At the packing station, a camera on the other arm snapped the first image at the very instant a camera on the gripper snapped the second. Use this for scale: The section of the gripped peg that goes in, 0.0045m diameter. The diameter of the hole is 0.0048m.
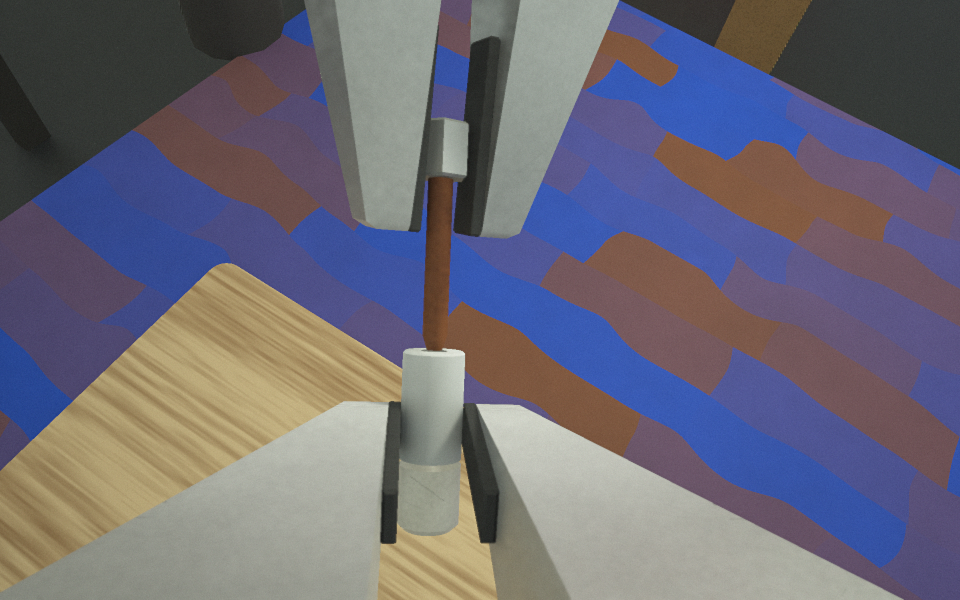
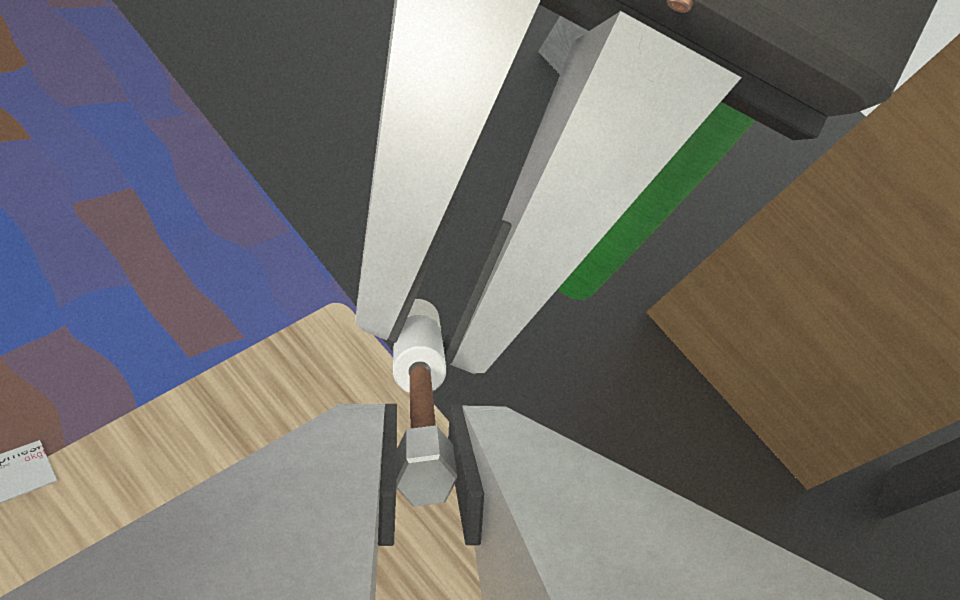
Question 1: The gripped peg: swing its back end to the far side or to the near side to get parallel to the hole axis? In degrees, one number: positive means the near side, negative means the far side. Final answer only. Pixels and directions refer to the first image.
0
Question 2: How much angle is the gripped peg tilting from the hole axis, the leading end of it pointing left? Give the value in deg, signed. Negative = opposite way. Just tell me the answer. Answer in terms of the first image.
0
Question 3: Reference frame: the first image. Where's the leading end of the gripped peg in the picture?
(434, 350)
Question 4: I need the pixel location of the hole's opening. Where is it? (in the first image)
(434, 350)
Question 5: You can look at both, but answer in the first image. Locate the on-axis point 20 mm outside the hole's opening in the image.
(438, 239)
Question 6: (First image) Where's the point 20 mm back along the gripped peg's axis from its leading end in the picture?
(438, 238)
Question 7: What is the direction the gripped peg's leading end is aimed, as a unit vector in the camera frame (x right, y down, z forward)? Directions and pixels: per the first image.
[-0.04, 1.00, 0.02]
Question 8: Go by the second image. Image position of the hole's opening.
(419, 371)
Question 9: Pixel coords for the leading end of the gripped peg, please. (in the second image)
(419, 371)
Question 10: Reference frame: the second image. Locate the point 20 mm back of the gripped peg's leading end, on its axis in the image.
(422, 417)
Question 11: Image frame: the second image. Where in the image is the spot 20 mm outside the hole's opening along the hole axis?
(422, 417)
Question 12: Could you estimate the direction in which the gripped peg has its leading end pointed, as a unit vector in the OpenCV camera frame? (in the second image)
[-0.11, -0.32, 0.94]
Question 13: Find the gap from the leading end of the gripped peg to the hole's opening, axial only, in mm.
0.2
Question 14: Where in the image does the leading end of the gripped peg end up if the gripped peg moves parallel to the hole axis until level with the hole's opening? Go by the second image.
(419, 371)
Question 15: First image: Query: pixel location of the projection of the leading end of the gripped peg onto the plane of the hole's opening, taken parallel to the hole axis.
(434, 350)
